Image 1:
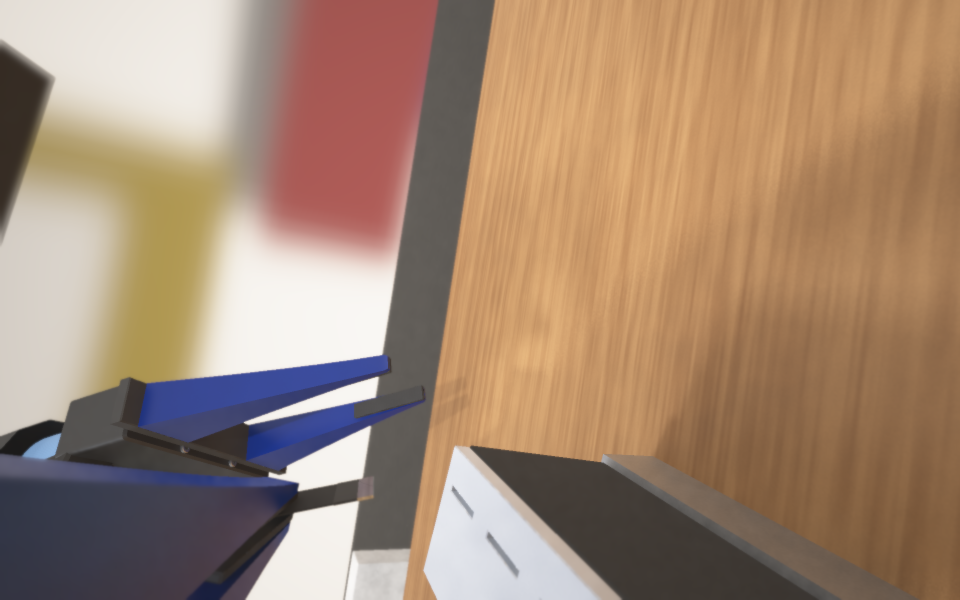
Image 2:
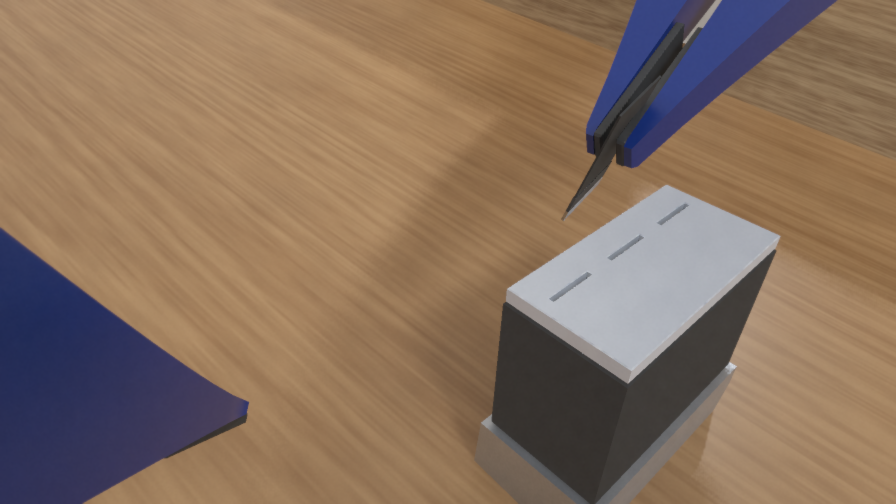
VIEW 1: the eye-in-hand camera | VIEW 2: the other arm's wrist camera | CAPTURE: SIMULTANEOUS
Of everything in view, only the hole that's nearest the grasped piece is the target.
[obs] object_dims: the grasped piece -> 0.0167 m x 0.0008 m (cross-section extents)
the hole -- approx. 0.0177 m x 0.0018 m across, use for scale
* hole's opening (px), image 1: (461, 501)
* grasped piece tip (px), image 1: (373, 486)
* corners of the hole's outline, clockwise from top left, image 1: (452, 485), (473, 512), (471, 518), (450, 490)
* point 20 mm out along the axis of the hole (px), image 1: (396, 495)
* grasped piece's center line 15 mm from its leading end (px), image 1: (316, 497)
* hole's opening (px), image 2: (571, 285)
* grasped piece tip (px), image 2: (579, 201)
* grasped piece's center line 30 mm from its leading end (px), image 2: (624, 124)
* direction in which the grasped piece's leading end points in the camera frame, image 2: [-0.15, 0.49, 0.86]
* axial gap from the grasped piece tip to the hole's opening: 27.2 mm
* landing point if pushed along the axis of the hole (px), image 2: (565, 281)
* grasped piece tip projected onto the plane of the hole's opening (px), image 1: (463, 494)

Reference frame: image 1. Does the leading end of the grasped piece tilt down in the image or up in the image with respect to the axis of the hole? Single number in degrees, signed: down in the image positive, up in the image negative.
-15

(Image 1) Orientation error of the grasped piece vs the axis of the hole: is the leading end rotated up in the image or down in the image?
up

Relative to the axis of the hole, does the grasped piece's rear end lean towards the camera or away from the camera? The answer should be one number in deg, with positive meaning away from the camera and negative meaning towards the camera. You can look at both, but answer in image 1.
18

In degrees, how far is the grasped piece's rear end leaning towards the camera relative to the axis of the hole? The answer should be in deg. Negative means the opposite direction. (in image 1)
-18

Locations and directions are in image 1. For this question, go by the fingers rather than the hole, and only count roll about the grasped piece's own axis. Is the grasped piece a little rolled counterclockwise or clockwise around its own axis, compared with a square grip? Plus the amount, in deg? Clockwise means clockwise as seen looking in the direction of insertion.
clockwise, 2°

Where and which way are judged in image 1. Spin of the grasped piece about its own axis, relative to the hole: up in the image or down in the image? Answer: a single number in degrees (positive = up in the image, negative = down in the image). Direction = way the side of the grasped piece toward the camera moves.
8

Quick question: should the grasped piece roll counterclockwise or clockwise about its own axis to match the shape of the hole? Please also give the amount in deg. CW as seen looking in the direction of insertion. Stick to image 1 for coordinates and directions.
clockwise, 8°
